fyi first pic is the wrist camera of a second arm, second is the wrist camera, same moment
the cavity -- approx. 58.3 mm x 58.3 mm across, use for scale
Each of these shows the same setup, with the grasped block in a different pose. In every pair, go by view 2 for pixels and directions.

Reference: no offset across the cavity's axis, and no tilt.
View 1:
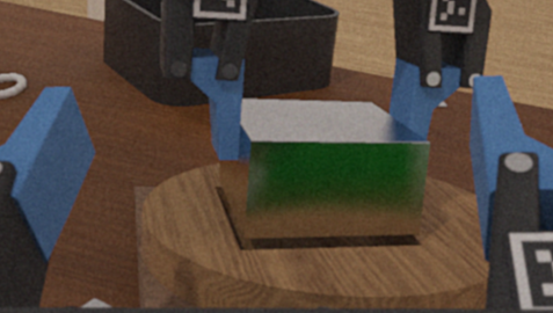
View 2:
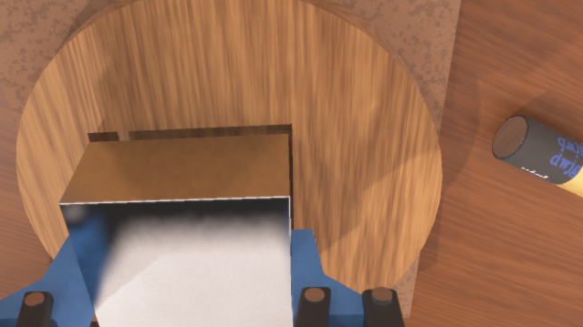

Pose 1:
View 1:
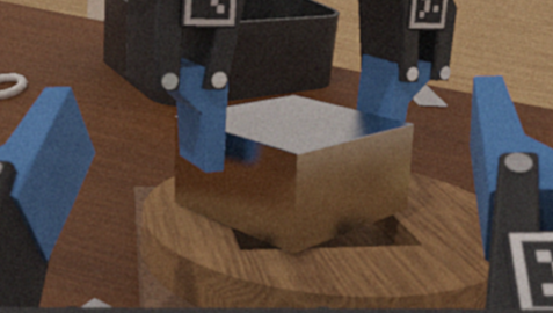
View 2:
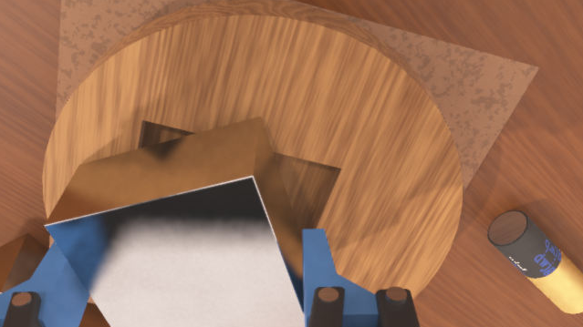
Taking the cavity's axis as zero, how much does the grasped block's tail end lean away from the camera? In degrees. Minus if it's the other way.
0

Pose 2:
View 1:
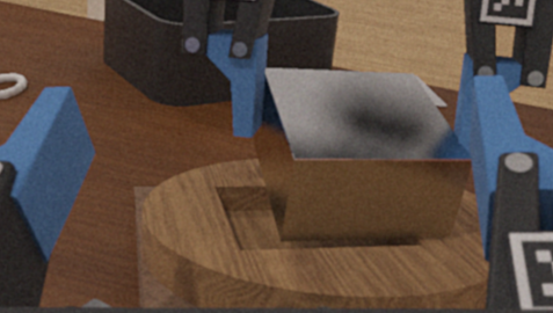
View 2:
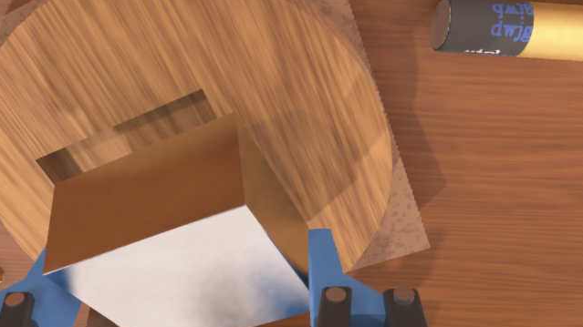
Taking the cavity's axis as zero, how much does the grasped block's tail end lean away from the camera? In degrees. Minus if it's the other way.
14

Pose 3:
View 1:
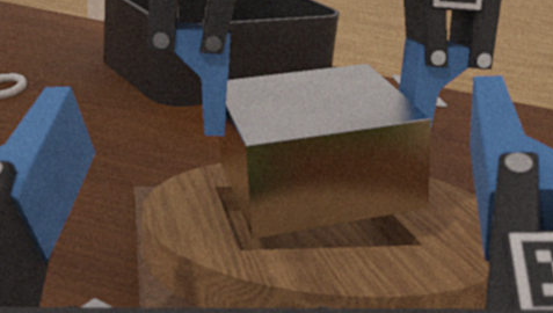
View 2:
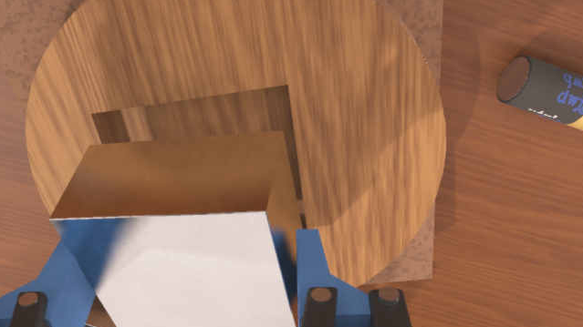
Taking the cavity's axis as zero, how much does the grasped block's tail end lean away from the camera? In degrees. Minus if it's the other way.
10

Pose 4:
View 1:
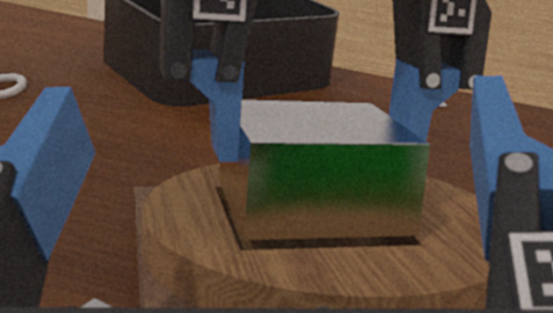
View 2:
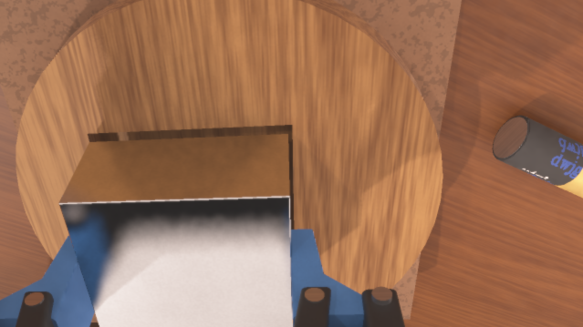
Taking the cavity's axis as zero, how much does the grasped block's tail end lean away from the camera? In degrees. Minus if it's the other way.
0
